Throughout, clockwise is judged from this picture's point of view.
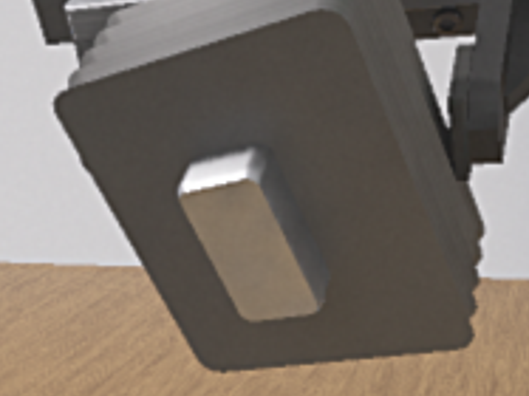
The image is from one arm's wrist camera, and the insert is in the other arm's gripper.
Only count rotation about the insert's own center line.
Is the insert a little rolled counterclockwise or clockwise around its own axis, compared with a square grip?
counterclockwise
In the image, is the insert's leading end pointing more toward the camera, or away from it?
toward
